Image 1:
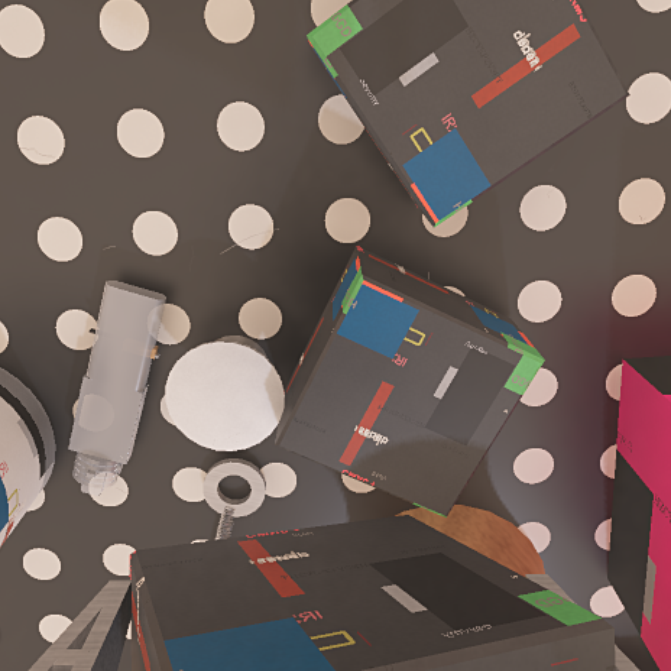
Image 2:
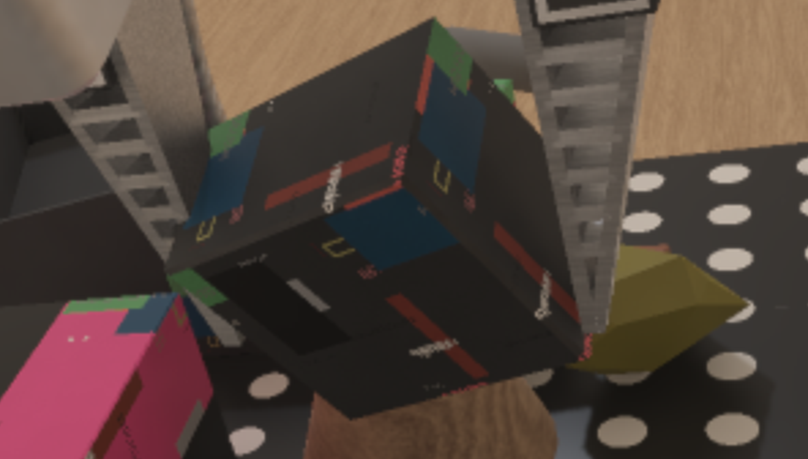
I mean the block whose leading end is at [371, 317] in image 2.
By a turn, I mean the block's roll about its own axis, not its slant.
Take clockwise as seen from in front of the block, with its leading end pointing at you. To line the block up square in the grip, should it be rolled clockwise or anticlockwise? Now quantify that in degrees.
Clockwise, 21 degrees
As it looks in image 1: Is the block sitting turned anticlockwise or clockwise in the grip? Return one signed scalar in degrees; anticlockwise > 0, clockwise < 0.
21
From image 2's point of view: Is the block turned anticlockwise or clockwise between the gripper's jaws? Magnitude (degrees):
Anticlockwise, 21 degrees
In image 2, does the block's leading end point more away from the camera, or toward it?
Toward
